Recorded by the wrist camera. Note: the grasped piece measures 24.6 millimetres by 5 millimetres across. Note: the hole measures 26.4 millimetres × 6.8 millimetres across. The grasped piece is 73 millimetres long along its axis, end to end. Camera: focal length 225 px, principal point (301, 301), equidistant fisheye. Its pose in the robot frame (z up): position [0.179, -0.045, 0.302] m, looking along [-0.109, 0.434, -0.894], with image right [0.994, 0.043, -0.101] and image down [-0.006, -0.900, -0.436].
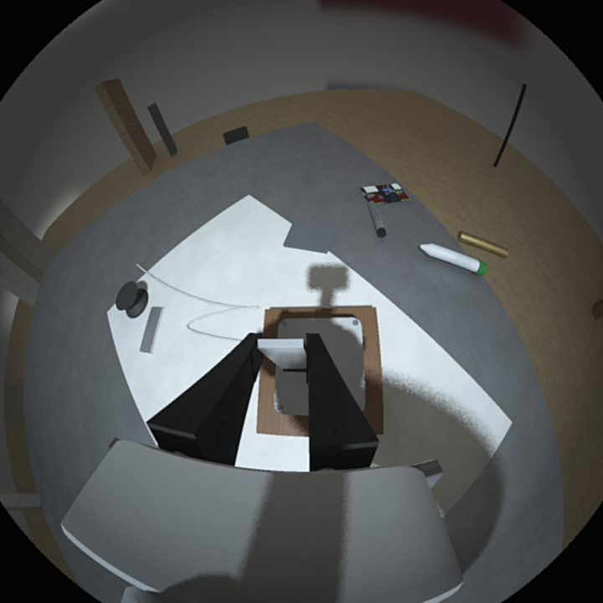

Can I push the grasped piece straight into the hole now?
Yes. It's lined up and straight, so push it straight in.

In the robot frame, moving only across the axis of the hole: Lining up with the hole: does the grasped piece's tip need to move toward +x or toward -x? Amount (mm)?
0.3 mm +x

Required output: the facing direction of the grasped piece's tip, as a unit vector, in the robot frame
[-0.01, 0.01, -1.00]

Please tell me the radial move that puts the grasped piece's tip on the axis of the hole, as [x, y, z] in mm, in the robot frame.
[0.3, -0.4, 0.0]

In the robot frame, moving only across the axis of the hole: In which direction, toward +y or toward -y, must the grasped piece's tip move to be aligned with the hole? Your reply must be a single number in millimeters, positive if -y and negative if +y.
0.4
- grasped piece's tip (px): (295, 365)
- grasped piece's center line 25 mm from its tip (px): (291, 360)
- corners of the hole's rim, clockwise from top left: (283, 364), (313, 364), (312, 372), (283, 371)
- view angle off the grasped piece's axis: 11°
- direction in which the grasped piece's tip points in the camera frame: [0.09, 0.43, 0.90]

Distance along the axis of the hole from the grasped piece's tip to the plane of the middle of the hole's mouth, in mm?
Hard to tell from nearly end-on: roughly 0 to 19 mm. A side view would settle it.
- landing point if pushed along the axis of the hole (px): (297, 367)
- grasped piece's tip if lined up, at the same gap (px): (296, 365)
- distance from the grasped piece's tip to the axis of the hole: 0.5 mm
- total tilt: 1°
